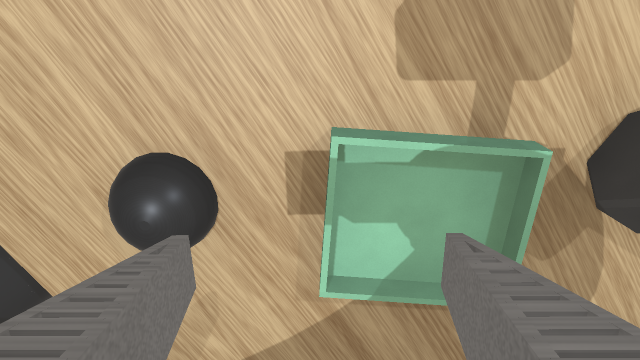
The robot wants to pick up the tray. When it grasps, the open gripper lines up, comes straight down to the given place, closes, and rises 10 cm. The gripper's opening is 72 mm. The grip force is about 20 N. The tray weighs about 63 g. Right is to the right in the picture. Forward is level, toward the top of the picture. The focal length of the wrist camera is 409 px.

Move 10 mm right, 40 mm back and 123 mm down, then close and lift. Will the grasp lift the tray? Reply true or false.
true
